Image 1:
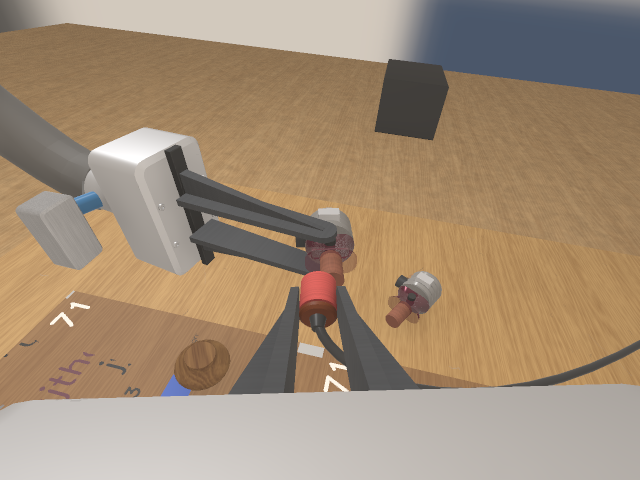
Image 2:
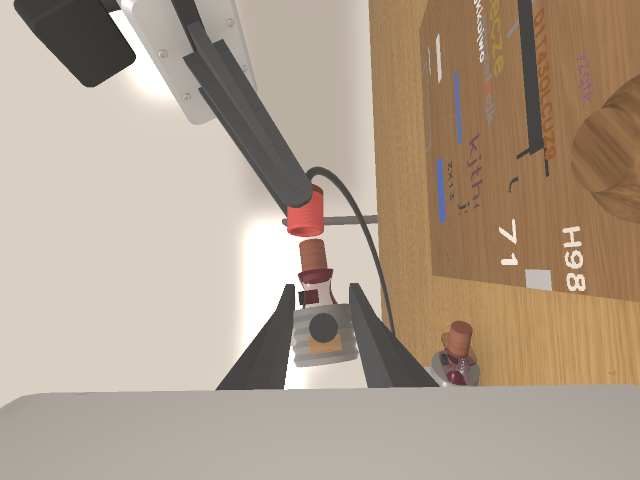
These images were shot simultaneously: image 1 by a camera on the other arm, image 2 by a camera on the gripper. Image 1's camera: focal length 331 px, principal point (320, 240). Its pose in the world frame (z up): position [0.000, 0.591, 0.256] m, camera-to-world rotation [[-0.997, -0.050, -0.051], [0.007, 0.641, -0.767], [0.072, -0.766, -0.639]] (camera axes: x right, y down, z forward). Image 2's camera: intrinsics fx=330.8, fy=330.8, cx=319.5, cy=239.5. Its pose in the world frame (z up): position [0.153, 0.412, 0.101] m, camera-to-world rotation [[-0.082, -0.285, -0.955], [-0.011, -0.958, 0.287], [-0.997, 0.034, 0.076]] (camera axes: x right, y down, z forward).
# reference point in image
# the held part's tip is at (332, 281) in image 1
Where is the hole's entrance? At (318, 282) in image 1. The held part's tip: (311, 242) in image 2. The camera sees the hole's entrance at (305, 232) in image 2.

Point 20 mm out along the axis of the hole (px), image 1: (318, 258)
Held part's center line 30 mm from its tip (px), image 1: (330, 251)
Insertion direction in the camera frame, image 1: [-0.01, 0.64, -0.77]
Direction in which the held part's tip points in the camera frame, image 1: [0.02, 0.54, -0.84]
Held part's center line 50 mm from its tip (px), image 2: (323, 337)
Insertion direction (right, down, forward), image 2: [-0.01, -0.96, 0.27]
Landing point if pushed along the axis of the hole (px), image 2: (311, 236)
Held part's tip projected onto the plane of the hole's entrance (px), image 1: (332, 286)
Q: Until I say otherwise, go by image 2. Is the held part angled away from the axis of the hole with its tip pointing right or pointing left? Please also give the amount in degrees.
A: Left, 6.8°
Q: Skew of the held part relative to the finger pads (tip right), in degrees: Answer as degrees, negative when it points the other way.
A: -6.8
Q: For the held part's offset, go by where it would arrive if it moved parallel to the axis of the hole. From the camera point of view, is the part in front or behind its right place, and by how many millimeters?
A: Behind, 8 mm
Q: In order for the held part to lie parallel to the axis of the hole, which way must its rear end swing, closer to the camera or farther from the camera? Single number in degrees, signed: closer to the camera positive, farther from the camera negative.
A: -2.0
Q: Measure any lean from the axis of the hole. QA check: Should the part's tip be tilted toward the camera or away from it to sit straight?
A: The tip should be tilted 2.0° toward the camera.
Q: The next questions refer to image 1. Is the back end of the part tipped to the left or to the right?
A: left
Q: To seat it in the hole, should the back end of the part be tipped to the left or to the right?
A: right
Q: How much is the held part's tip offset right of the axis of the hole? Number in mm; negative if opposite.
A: 8
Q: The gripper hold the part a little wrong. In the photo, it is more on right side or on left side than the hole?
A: Right side
